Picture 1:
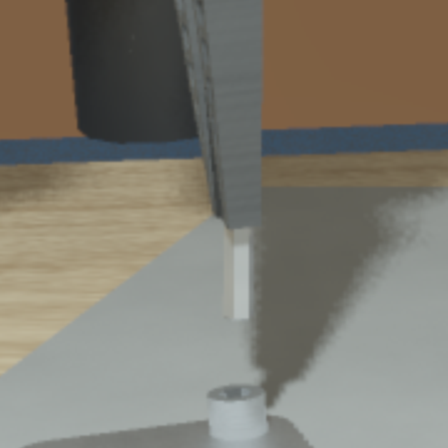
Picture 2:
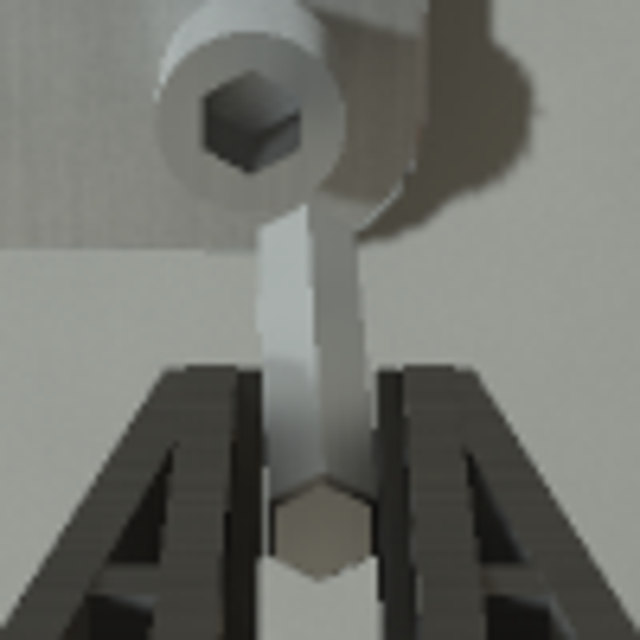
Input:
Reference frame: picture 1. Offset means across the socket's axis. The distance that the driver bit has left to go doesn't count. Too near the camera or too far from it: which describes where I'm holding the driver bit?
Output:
Too far from it.

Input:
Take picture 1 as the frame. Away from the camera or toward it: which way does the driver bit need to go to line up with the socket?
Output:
toward

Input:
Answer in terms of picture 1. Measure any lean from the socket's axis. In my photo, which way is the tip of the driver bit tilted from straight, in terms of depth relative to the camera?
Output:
Toward the camera

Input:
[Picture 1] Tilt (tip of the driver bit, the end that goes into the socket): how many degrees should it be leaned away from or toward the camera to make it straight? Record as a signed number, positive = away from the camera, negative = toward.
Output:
2.8°

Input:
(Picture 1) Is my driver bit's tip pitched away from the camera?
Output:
No.

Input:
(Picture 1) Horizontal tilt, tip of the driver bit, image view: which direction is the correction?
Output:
Right

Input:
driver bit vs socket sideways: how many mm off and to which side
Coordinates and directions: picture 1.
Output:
2.1 mm, right

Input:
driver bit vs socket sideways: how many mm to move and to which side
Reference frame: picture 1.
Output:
2.1 mm, left
